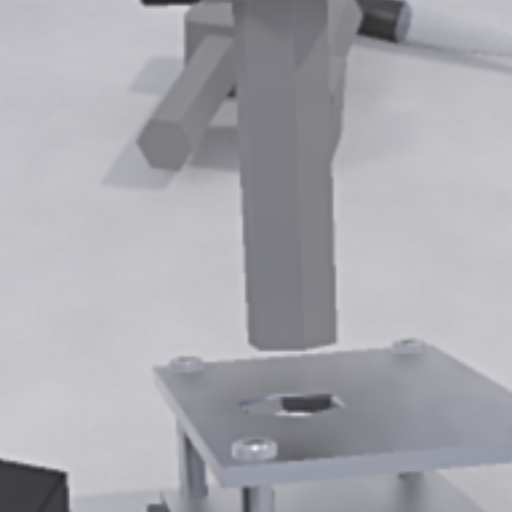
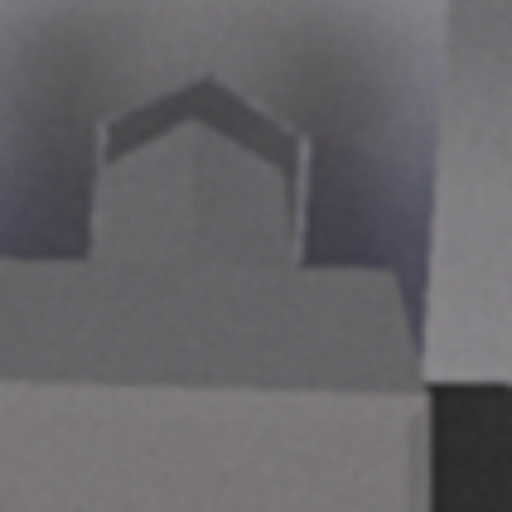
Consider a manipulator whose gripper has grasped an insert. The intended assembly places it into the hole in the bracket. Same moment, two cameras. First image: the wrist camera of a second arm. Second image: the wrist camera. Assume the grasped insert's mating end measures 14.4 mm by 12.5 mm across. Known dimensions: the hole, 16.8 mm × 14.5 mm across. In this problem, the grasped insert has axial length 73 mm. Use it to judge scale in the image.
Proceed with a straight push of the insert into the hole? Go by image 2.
No. Twist the insert 3.8° clockwise, as seen from its tail end. Then slide it straight in.

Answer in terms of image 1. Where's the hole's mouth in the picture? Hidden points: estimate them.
[291, 403]

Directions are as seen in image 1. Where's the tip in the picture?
[292, 343]

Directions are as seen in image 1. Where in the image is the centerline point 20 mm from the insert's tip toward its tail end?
[287, 211]

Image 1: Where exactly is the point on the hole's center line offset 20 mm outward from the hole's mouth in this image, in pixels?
[286, 274]

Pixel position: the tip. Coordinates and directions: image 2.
[192, 220]

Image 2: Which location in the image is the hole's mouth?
[199, 190]

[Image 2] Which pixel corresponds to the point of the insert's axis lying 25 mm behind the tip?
[191, 319]

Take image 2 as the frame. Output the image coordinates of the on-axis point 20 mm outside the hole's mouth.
[200, 260]

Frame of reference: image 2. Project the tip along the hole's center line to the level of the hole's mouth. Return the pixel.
[192, 190]

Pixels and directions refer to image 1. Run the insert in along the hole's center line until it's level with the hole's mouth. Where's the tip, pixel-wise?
[294, 403]

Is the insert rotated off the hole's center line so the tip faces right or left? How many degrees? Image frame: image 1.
0.0°

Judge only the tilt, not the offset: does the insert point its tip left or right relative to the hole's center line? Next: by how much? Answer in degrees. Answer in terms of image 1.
0.0°

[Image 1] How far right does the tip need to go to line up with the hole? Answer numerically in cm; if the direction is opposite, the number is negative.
-0.1
